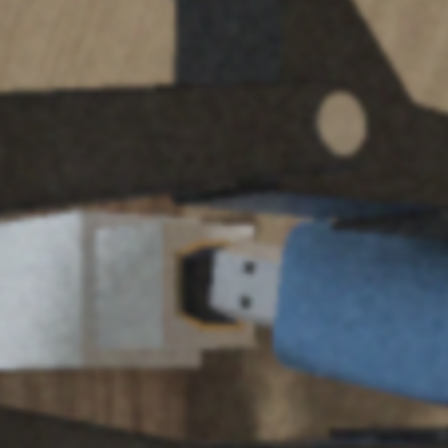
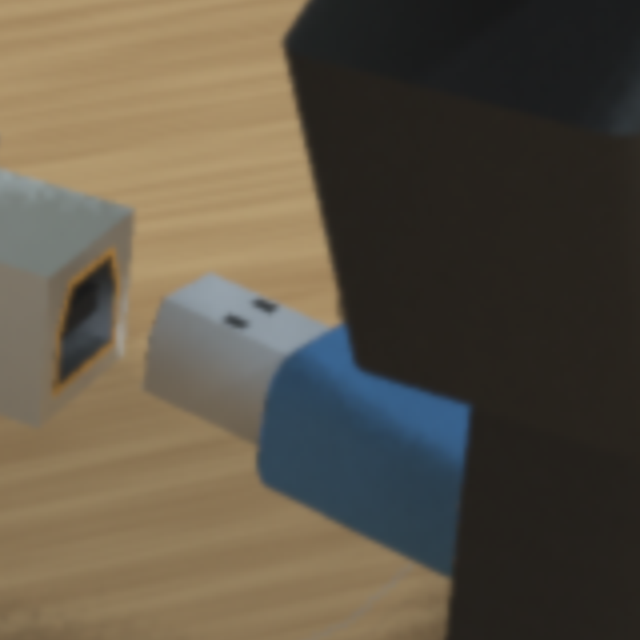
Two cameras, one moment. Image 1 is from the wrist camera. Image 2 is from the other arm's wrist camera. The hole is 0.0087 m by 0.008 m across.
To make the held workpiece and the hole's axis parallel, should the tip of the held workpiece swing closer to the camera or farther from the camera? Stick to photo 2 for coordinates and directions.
closer
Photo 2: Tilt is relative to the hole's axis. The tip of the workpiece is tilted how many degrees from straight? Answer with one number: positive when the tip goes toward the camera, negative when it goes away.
-7°
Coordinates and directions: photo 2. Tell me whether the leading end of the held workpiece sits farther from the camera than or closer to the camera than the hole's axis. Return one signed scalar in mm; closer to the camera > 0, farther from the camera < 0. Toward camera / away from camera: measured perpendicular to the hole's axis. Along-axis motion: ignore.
0.6
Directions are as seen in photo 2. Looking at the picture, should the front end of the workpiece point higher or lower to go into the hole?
lower
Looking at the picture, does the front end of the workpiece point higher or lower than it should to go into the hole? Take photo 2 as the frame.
higher
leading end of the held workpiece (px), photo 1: (239,279)
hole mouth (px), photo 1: (209,285)
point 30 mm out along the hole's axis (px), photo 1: (397,271)
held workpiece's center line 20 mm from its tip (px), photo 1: (370,305)
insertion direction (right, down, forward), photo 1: [-0.75, 0.00, 0.66]
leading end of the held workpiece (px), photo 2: (179,327)
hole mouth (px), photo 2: (87,317)
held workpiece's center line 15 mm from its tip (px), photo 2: (354,410)
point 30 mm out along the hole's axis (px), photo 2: (475,441)
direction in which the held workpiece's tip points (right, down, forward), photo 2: [-0.69, -0.34, 0.64]
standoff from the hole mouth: 7.3 mm
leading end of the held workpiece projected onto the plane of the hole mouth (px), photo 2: (90,299)
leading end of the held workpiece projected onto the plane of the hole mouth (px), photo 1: (198,282)
